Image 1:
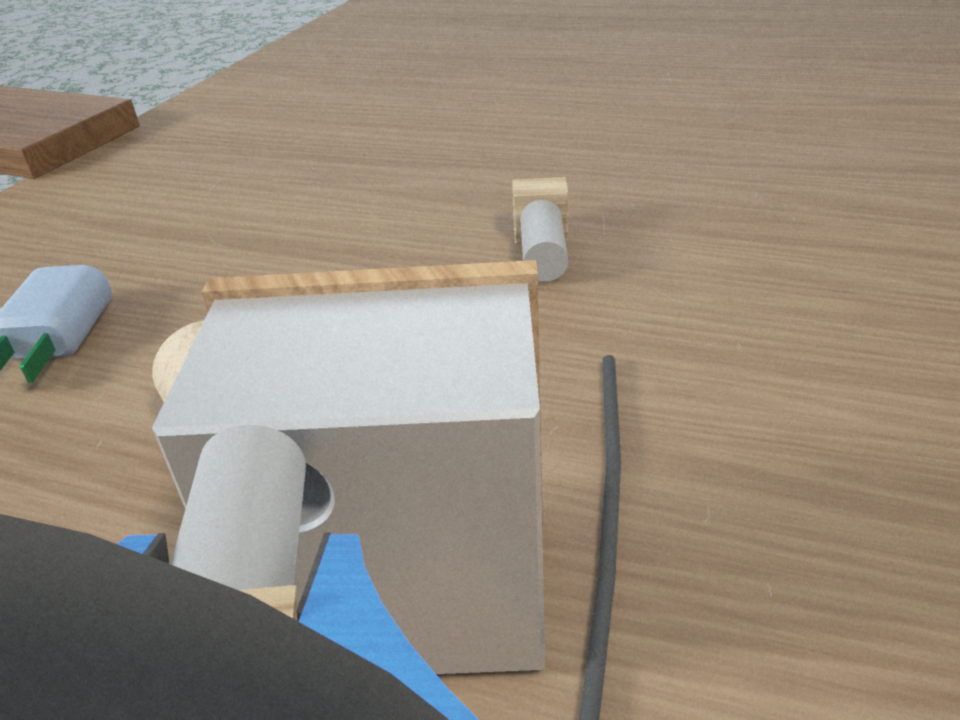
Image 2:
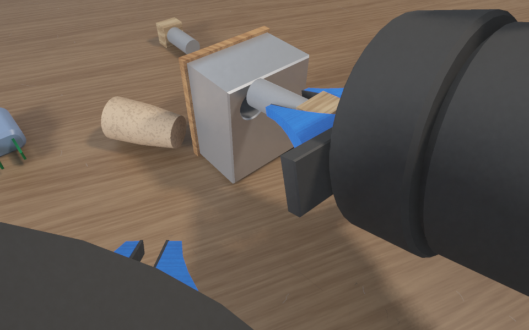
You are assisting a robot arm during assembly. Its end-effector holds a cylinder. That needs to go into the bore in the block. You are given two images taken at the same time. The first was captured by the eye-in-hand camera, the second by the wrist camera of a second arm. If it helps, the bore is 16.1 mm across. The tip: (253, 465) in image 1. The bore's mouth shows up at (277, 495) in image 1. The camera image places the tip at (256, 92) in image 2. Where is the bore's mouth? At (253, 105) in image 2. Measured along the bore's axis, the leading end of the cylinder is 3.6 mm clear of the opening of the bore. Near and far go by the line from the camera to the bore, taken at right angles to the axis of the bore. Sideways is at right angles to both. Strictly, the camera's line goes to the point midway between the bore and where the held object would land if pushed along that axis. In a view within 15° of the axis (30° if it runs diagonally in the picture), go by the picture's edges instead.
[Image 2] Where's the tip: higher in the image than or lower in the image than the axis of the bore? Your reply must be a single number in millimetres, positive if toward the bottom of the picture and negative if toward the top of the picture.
-6.3

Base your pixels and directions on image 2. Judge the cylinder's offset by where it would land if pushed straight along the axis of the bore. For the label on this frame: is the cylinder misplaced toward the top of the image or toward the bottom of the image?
Top

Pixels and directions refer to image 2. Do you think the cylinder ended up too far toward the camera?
Yes

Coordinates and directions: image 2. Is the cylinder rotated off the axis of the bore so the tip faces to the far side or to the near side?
Near side
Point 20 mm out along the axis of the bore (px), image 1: (247, 605)
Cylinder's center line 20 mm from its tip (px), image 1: (233, 572)
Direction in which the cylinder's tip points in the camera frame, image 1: [-0.12, -0.55, 0.83]
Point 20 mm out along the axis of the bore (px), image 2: (279, 123)
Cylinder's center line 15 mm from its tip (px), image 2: (280, 103)
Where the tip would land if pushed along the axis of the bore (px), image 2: (252, 89)
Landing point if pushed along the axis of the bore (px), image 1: (258, 448)

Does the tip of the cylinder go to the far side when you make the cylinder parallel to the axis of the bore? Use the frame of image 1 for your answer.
No

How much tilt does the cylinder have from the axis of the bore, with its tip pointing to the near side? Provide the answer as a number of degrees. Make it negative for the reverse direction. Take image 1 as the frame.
-5

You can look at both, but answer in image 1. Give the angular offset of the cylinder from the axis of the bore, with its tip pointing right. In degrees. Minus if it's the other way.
-5

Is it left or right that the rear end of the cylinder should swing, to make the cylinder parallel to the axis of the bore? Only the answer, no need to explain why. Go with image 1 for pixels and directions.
Left
